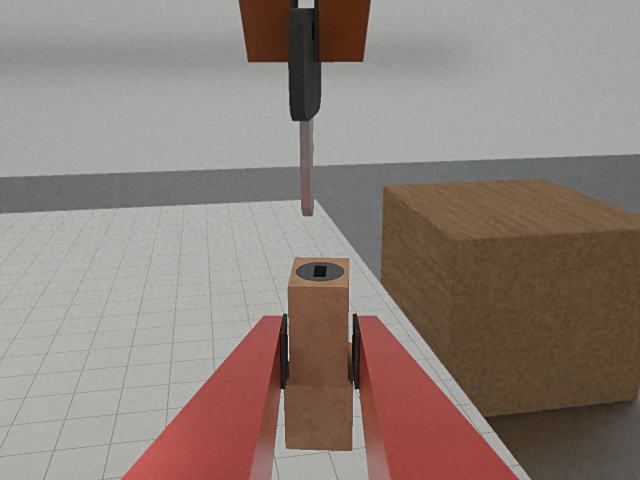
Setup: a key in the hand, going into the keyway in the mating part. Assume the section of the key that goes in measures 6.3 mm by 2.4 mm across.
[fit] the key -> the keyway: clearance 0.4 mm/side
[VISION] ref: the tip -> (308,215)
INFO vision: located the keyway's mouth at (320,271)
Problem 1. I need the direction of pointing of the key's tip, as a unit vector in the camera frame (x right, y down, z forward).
[0.01, 0.94, 0.35]

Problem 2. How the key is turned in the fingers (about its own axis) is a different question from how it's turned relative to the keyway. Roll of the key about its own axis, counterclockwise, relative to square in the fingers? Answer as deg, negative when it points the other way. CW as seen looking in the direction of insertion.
-6

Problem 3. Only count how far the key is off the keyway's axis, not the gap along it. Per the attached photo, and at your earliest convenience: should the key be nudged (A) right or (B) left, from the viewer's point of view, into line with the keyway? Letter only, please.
A

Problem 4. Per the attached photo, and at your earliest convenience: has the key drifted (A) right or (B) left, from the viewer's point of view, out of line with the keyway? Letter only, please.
B

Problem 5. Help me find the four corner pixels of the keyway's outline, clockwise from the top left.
(314,265), (326,266), (325,277), (312,276)

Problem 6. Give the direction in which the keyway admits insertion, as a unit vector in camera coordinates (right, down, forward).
[0.01, 0.94, 0.35]

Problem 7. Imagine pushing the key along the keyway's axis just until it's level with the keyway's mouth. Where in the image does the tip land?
(308,267)

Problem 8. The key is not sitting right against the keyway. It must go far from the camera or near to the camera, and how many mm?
Near to the camera, by 2.6 mm.

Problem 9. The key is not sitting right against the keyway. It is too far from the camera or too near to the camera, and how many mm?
Too far from the camera, by 2.6 mm.

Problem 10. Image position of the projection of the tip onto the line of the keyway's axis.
(319,218)

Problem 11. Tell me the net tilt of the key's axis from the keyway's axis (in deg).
0 degrees
